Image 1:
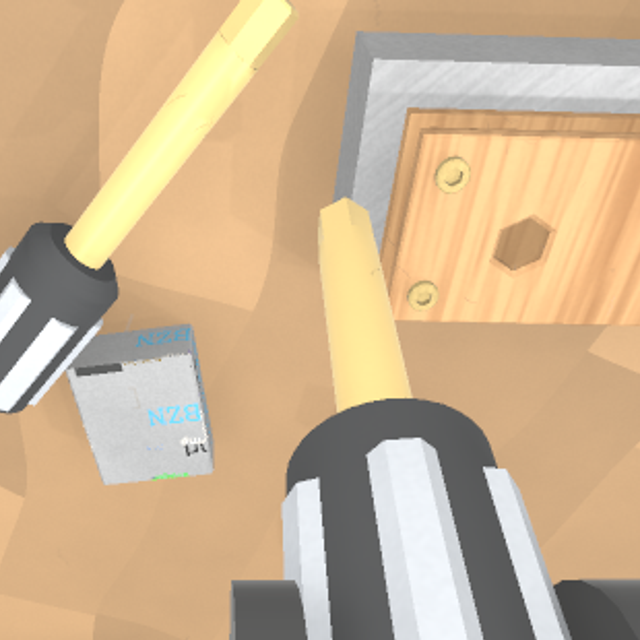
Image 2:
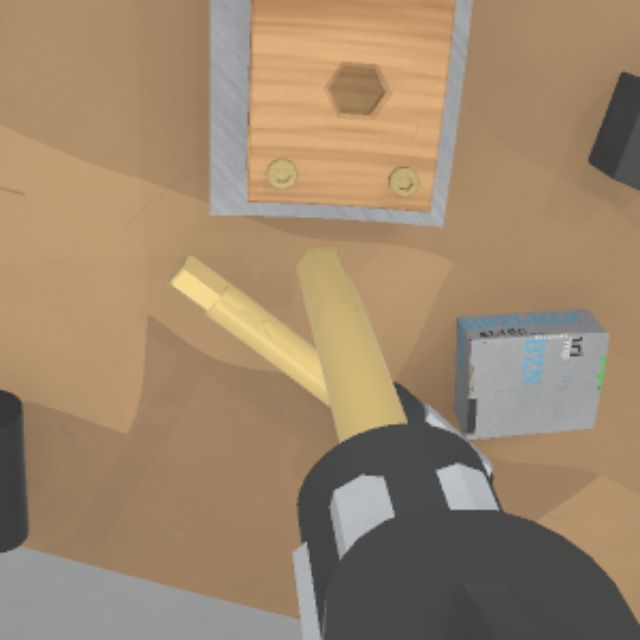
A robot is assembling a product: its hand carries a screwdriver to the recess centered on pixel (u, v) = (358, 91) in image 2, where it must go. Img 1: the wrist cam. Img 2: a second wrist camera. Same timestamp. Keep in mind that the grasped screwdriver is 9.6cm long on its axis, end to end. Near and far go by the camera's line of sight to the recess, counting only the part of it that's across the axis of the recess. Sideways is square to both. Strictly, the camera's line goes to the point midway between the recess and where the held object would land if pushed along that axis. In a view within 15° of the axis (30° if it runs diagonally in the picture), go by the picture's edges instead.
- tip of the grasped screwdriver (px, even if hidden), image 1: [342, 222]
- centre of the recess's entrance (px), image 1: [523, 247]
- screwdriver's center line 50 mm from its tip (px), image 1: [377, 426]
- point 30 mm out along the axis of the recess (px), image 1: [590, 344]
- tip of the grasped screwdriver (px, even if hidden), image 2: [320, 266]
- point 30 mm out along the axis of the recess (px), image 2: [396, 128]
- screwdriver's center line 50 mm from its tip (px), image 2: [379, 450]
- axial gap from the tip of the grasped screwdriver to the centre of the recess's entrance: 1.8 mm
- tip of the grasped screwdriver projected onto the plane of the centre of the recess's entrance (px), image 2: [319, 262]
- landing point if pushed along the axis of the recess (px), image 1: [340, 217]

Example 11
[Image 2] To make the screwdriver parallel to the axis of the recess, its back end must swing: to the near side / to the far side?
near side

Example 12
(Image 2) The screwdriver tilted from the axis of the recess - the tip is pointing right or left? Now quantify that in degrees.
left, 1°

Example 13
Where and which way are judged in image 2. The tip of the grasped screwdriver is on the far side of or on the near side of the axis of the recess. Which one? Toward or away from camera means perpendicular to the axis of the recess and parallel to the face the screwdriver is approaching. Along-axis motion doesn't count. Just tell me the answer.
far side

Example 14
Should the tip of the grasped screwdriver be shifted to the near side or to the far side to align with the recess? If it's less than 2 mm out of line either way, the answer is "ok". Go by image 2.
near side

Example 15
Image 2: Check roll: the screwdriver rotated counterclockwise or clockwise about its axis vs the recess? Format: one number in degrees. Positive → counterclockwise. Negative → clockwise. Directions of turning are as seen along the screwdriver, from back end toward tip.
2

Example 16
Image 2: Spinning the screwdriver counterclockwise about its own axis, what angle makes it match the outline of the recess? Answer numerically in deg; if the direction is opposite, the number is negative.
-2

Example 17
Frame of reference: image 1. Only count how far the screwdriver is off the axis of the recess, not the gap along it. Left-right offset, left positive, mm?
22.3 mm
